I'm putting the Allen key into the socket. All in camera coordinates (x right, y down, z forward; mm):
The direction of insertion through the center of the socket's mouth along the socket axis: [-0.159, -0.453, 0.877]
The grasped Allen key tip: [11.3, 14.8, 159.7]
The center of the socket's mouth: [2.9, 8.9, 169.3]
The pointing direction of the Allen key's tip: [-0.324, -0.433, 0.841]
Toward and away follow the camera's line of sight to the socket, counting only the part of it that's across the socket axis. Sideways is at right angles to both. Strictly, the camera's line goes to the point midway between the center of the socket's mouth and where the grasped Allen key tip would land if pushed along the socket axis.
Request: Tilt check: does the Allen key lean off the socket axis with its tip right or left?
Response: left
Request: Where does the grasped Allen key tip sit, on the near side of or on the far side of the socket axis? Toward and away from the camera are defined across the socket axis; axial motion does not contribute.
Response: far side
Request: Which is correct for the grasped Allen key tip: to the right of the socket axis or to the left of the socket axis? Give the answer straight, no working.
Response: right
